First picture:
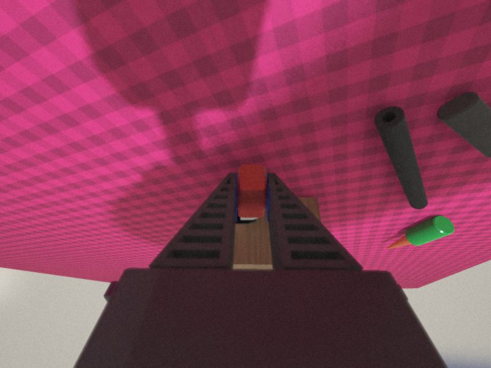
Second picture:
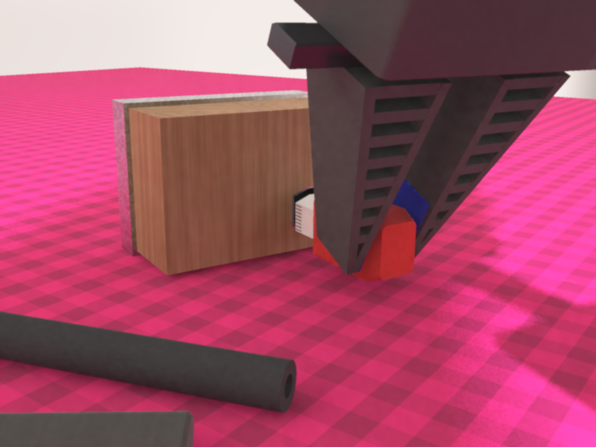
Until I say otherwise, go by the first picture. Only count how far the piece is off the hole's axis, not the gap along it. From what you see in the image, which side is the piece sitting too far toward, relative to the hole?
The right
